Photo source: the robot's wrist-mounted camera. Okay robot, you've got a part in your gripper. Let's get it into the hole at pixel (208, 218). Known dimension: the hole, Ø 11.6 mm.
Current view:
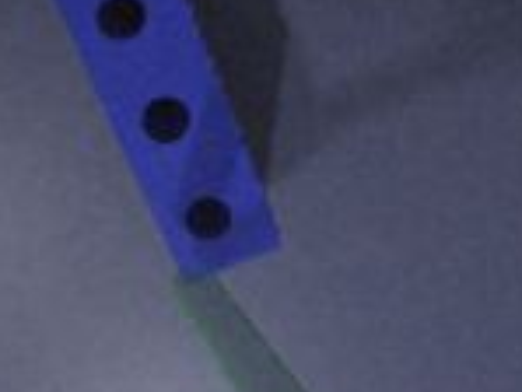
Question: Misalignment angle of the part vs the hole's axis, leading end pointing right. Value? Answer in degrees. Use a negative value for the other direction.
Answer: -14.2

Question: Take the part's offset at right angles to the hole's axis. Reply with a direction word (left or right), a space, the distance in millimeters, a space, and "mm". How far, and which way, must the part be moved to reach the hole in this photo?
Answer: right 5.1 mm

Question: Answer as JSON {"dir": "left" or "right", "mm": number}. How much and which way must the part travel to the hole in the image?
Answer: {"dir": "right", "mm": 5.1}

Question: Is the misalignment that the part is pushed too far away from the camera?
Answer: Yes

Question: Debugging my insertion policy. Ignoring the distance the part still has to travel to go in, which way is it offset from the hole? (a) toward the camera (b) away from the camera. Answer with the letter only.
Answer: b

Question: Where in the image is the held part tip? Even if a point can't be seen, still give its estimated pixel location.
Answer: (192, 283)

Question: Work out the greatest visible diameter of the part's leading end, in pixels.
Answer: 40 px

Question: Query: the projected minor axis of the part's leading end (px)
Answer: 35 px

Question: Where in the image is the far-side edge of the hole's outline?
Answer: (209, 240)

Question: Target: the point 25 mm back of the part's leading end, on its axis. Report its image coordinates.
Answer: (222, 326)

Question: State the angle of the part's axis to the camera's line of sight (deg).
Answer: 27.3°

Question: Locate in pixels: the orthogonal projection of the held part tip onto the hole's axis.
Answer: (210, 235)

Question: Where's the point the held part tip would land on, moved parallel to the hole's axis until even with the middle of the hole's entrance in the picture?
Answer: (191, 264)
